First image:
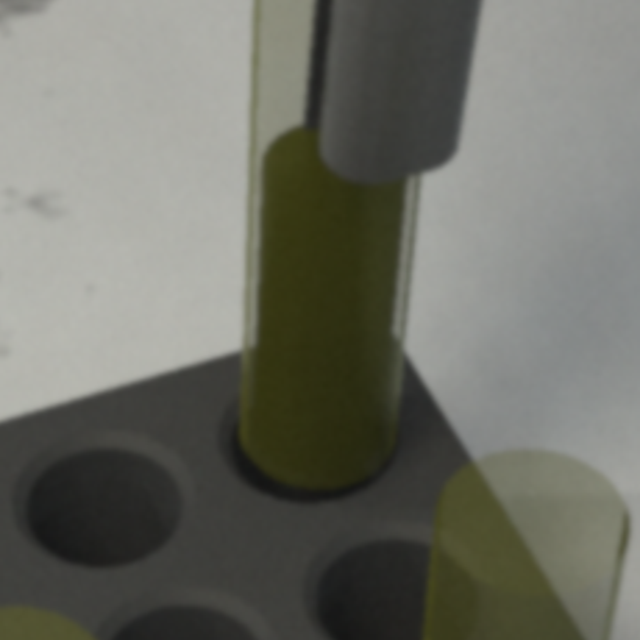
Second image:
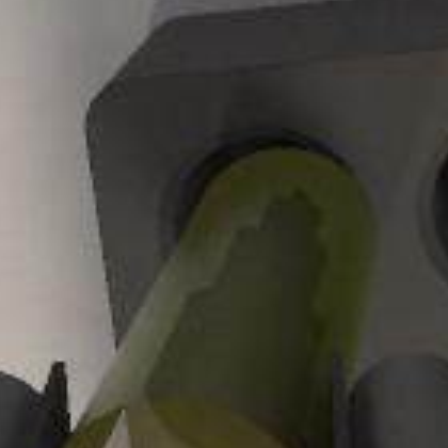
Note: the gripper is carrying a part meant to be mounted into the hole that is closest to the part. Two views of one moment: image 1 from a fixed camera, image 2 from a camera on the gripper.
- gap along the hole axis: 4.0 mm
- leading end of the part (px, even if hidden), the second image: (286, 237)
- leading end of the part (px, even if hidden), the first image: (317, 434)
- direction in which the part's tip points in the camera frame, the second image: [0.16, -0.33, 0.93]
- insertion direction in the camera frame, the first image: [0.04, 0.62, 0.78]
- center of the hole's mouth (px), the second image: (263, 231)
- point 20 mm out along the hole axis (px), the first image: (310, 348)
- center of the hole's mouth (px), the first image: (308, 436)
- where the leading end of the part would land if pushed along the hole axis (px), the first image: (316, 451)
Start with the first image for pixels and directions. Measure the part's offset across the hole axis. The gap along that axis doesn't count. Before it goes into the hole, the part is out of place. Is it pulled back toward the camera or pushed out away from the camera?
Pulled back
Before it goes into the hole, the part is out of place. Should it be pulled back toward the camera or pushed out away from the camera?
Pushed out
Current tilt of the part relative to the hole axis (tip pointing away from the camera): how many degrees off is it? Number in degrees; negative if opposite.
0
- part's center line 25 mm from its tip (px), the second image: (267, 290)
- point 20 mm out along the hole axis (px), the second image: (245, 275)
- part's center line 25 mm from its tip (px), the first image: (324, 322)
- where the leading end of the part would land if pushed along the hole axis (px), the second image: (289, 229)
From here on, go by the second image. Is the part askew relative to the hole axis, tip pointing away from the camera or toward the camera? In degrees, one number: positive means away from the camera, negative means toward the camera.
1
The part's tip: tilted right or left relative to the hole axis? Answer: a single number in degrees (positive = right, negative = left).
0
